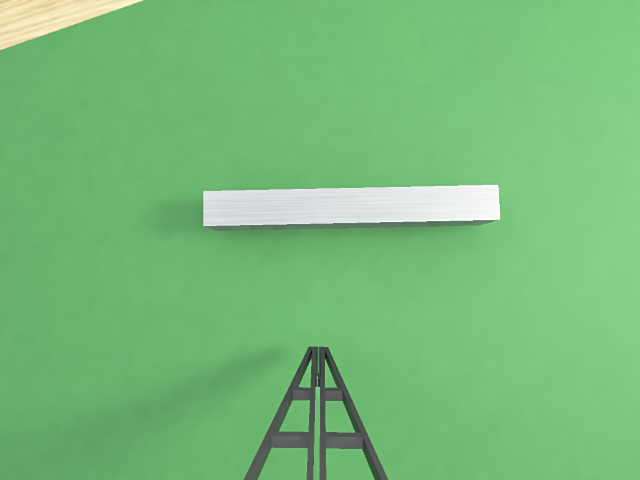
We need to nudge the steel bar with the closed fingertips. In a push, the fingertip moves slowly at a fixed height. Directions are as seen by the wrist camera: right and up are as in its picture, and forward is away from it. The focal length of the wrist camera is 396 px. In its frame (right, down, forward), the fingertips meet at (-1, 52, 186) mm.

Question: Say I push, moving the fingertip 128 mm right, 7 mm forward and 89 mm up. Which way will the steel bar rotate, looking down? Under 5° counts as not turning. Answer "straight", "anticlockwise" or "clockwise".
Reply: straight

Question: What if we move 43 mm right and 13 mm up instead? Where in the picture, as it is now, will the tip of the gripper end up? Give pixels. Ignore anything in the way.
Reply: (410, 323)

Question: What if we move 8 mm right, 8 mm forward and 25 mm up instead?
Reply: (334, 295)

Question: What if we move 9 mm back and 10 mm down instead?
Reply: (318, 379)

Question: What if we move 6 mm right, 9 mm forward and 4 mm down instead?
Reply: (330, 354)

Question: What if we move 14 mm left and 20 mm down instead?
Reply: (288, 394)
